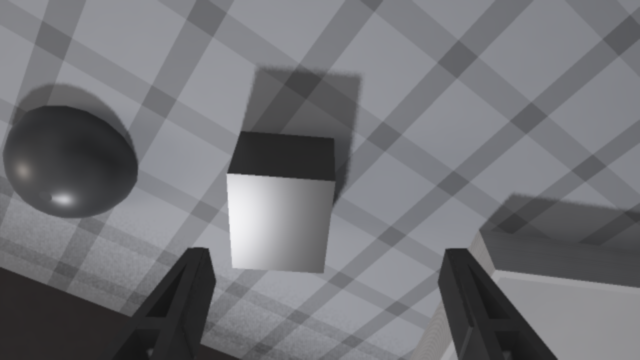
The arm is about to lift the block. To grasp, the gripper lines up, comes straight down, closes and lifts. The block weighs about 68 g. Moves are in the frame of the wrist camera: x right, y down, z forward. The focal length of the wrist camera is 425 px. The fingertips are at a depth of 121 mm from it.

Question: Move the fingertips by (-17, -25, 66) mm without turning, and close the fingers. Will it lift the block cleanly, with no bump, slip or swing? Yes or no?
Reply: Yes

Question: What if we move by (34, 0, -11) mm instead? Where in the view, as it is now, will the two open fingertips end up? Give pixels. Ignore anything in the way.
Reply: (332, 273) and (585, 274)

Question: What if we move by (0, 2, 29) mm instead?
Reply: (233, 253) and (417, 253)
